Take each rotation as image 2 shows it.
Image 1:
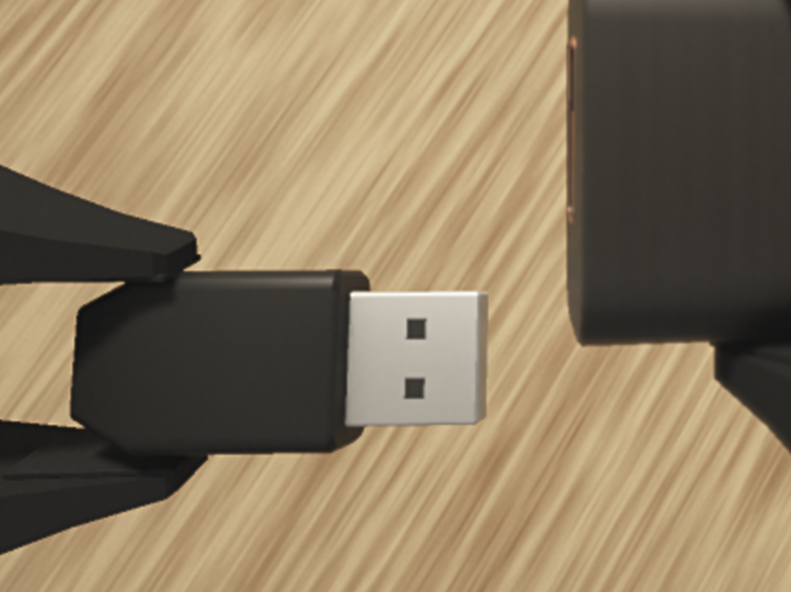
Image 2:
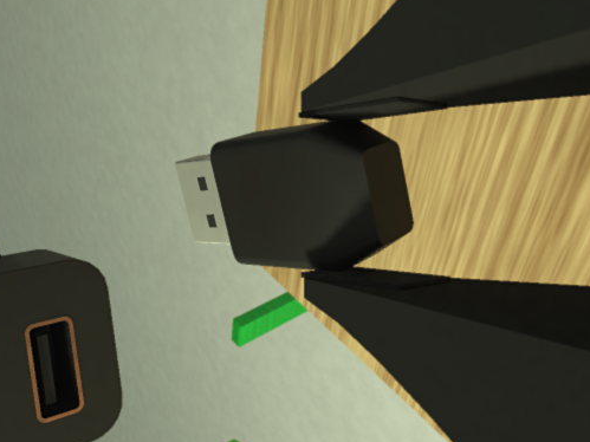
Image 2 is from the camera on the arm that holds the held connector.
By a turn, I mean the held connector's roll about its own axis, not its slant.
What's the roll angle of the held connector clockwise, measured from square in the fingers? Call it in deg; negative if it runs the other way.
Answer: -15
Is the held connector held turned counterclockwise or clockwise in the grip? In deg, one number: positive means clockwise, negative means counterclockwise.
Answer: -15
